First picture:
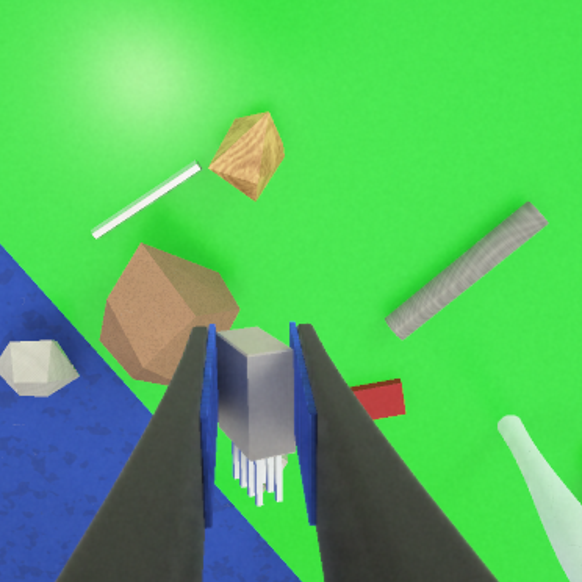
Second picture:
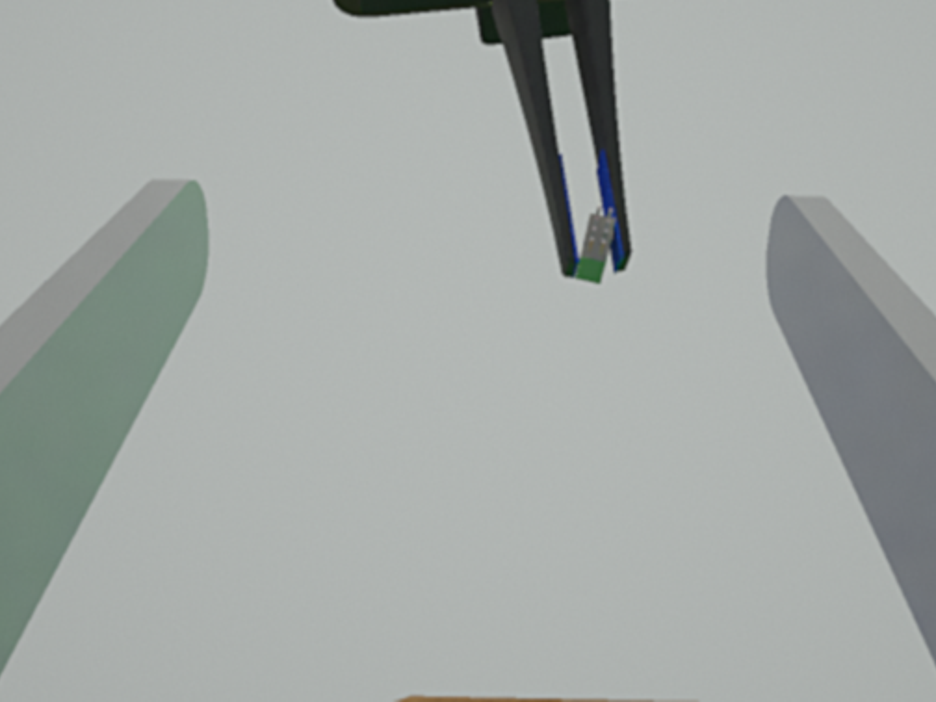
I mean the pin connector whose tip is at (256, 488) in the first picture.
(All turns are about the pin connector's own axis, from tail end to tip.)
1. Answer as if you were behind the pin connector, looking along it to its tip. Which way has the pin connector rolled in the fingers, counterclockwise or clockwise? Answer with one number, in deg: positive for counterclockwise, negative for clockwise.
+20.8
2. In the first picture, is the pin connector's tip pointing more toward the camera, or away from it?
Away
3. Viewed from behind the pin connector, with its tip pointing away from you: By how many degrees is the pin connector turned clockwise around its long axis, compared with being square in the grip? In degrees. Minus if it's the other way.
-20.8
